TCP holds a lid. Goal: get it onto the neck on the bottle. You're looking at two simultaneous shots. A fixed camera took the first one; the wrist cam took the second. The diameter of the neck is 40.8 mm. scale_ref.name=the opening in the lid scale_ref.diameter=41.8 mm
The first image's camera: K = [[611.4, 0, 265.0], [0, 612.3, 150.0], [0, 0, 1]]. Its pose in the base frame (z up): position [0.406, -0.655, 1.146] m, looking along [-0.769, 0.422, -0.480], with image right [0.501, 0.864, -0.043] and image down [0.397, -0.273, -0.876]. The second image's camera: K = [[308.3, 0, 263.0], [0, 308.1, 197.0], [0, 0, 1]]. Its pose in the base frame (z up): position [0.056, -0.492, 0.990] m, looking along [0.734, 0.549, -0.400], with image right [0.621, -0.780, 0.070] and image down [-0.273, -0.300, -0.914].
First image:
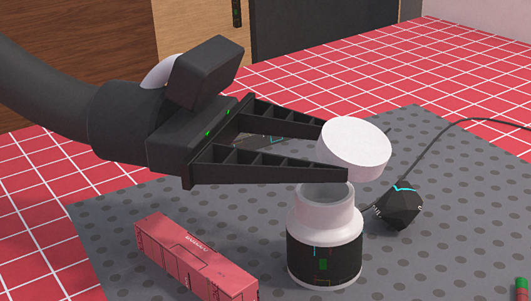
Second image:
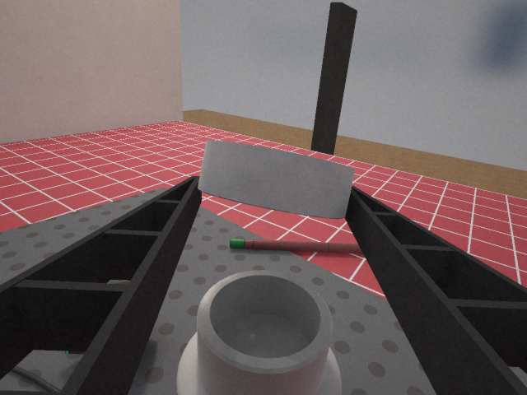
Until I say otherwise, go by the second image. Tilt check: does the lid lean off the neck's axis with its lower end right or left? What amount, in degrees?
6° left
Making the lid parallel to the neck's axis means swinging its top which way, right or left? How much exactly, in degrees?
6° left
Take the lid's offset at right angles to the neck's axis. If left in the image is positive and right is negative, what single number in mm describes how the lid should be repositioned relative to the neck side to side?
-1.4 mm
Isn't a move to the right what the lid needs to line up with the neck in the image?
Yes
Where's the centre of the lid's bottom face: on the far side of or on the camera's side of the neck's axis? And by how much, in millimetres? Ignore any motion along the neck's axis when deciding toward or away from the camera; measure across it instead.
16.8 mm to the far side
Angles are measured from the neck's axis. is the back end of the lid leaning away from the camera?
yes
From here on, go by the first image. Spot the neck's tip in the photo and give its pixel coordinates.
(324,189)
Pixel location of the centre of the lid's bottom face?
(349,156)
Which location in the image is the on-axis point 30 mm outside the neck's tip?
(324,150)
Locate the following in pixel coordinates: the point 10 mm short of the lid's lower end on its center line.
(354,145)
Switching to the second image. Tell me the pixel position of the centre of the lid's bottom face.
(270,202)
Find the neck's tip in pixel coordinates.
(265,309)
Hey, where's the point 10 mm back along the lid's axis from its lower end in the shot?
(277,171)
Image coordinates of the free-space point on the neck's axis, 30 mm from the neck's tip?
(273,222)
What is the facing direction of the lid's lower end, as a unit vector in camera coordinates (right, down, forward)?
[-0.19, 0.98, 0.07]
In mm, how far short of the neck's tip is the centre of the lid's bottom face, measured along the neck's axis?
28.3 mm
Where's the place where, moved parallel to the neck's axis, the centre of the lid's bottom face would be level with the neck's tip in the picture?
(264,274)
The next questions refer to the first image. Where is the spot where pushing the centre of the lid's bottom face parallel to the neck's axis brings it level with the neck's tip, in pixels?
(348,193)
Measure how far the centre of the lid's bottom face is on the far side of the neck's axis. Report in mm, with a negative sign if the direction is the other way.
-4.1
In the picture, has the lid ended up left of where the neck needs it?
No
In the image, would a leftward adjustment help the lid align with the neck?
Yes
